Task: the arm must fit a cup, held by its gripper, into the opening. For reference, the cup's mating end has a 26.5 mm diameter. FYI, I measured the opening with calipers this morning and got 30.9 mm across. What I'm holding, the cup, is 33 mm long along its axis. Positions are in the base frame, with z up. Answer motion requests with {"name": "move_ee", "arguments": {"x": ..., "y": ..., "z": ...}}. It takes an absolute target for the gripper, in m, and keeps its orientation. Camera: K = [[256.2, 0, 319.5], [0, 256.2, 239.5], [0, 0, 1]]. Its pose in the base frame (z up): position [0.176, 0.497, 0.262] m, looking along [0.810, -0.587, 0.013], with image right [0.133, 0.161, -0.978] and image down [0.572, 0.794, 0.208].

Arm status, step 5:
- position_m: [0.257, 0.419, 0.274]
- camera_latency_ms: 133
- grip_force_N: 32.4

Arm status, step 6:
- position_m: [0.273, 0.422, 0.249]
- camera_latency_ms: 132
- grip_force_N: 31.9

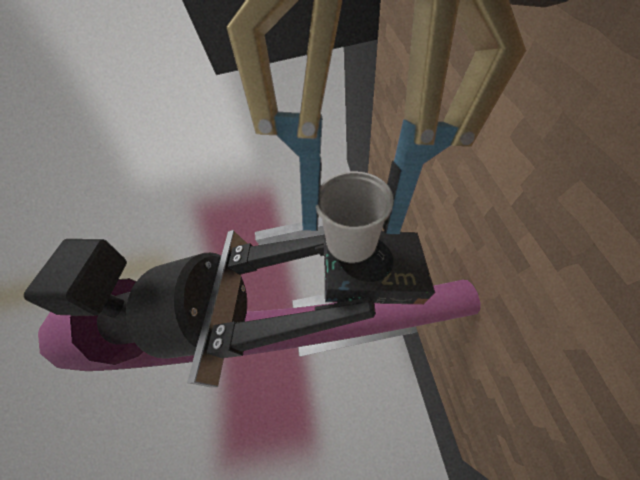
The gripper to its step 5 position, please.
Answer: {"name": "move_ee", "arguments": {"x": 0.257, "y": 0.419, "z": 0.274}}

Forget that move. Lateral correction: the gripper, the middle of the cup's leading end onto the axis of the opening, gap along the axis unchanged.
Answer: {"name": "move_ee", "arguments": {"x": 0.275, "y": 0.428, "z": 0.241}}

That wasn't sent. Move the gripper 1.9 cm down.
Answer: {"name": "move_ee", "arguments": {"x": 0.273, "y": 0.422, "z": 0.230}}
